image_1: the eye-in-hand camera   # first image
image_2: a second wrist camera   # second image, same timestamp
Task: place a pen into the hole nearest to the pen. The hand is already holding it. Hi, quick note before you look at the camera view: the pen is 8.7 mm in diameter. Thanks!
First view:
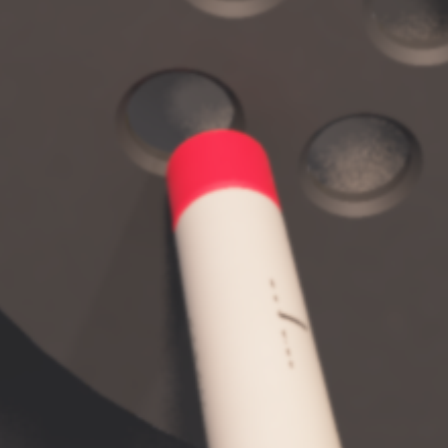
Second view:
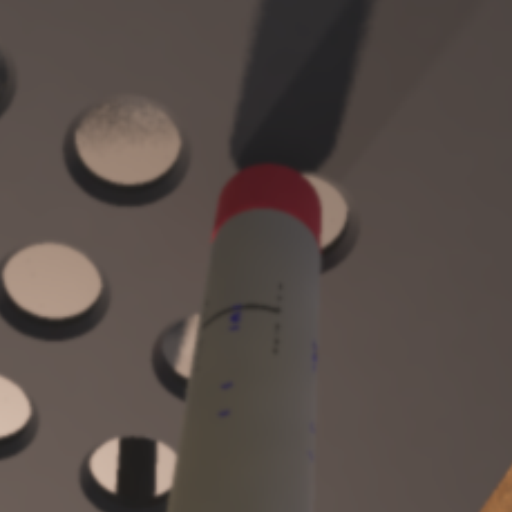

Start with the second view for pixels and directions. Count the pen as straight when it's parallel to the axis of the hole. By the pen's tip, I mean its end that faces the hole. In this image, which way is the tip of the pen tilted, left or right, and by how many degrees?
Right, 5 degrees
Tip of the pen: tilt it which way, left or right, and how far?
5° to the left
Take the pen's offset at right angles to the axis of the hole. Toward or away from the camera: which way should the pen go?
Away from the camera
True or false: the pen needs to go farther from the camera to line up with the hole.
True
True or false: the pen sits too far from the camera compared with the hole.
False
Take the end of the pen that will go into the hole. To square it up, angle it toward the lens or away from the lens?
Toward the lens
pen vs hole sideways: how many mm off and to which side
2.0 mm, left
